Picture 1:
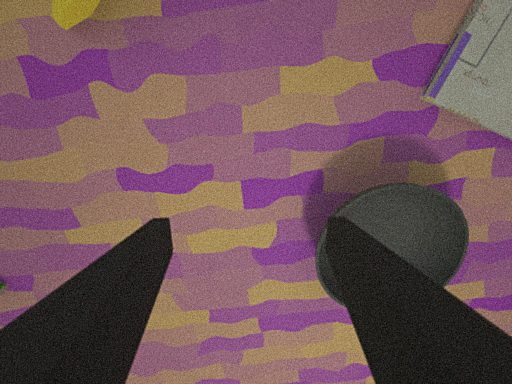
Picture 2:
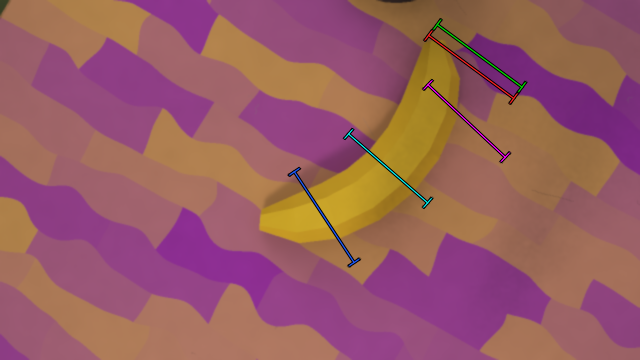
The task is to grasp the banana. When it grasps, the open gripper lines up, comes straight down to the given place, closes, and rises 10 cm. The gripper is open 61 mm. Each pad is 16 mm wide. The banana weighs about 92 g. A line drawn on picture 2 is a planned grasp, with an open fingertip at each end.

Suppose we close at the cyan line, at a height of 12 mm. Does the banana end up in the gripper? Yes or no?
Yes

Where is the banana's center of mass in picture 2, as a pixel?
(381, 161)
